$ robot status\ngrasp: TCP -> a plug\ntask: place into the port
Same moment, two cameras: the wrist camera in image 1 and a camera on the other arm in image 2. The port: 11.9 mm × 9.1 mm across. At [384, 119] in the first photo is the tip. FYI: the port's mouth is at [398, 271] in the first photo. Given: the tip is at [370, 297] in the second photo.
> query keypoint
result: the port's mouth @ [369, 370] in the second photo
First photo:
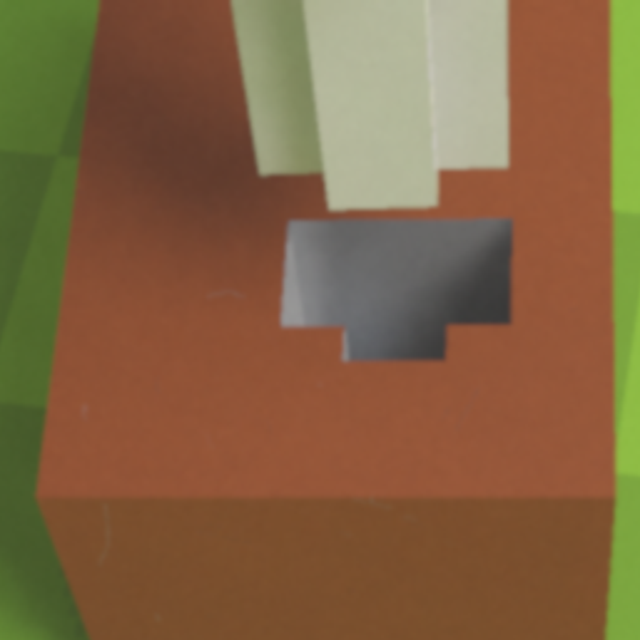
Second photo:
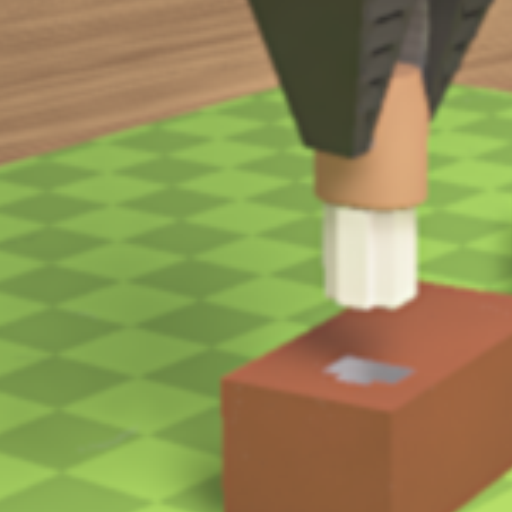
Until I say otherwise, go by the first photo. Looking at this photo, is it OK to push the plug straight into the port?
Yes. It's lined up and straight, so guide it straight in.
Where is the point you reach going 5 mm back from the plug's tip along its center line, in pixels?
[378, 43]
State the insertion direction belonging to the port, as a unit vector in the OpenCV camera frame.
[0.06, 0.43, 0.90]
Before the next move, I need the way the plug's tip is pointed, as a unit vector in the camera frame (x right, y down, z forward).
[0.06, 0.43, 0.90]
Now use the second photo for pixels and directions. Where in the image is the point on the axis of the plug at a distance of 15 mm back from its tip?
[370, 198]
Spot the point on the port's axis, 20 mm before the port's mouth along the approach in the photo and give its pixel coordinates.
[370, 241]
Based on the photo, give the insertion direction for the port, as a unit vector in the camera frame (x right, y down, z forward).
[0.01, 0.93, 0.37]
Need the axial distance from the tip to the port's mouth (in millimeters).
11.4
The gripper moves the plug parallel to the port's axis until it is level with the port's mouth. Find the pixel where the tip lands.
[369, 370]
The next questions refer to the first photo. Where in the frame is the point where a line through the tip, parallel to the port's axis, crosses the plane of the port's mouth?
[397, 271]
